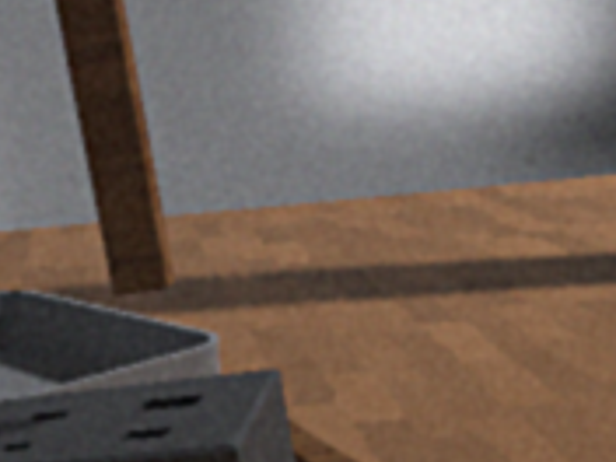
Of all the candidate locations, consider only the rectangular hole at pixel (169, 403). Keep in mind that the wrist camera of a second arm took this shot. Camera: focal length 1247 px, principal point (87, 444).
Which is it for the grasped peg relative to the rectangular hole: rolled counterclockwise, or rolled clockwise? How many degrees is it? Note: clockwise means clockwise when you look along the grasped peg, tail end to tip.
Unclear from this view: probably between 17 degrees clockwise and 11 degrees counterclockwise. I'd look again from closer, or from another side.
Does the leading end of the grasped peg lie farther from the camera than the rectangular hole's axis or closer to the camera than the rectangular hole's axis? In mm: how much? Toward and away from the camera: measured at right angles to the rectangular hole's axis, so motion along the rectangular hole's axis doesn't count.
Hard to tell from this view: somewhere between 2.0 mm farther and 14.0 mm farther. A closer look or another angle would help.
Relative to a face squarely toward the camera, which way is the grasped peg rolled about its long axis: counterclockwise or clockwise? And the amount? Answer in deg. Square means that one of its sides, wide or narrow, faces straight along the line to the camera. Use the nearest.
Unclear from this view: somewhere between 41 degrees clockwise and 13 degrees clockwise. I'd look again from closer, or from another side.
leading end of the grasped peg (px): (144, 289)
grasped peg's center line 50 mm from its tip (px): (99, 55)
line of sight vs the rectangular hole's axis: 74 degrees
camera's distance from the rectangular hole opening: 27.4 cm
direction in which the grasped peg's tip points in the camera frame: [0.20, 0.94, 0.29]
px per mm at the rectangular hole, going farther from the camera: 1.2
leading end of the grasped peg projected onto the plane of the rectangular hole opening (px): (164, 394)
